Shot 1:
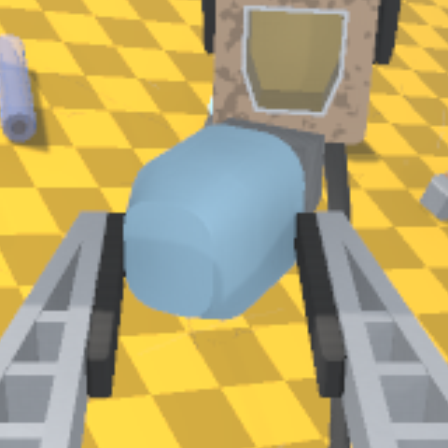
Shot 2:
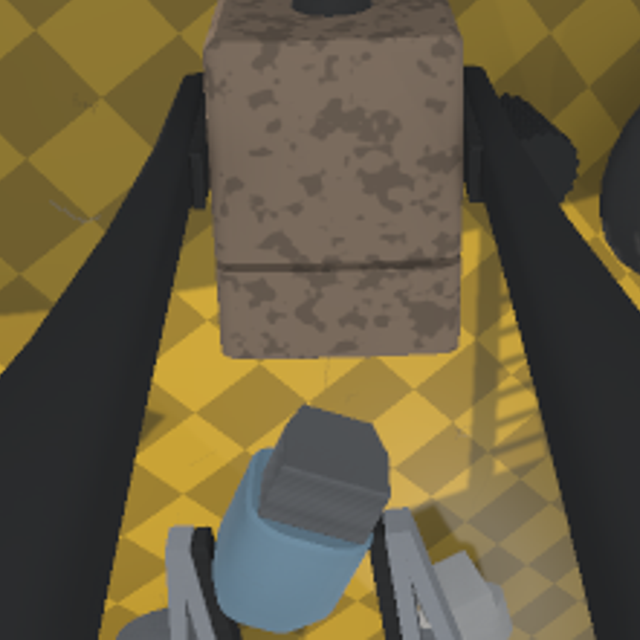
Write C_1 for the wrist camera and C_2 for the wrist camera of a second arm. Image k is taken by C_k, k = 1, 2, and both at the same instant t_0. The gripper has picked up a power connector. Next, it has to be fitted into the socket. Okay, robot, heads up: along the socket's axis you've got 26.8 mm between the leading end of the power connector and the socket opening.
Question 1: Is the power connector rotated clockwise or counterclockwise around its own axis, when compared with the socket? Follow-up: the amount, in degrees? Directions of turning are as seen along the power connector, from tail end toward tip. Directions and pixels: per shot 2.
1° counterclockwise

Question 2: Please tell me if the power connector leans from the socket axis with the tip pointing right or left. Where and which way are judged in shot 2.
right

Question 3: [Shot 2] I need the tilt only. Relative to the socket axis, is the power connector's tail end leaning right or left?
left

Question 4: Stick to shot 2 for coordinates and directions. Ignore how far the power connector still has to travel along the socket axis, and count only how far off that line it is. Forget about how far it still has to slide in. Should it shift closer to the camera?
Yes

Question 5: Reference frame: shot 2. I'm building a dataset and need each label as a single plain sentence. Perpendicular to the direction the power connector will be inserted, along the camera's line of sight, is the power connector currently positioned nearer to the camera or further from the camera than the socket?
It is positioned further from the camera.
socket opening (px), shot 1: (292, 62)
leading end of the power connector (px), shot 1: (275, 177)
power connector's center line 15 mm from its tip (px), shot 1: (223, 217)
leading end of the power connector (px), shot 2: (337, 445)
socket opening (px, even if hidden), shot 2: (339, 296)
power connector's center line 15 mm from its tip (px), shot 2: (296, 527)
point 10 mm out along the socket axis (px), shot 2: (340, 371)
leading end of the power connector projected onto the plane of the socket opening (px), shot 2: (333, 263)
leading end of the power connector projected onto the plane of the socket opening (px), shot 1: (286, 110)
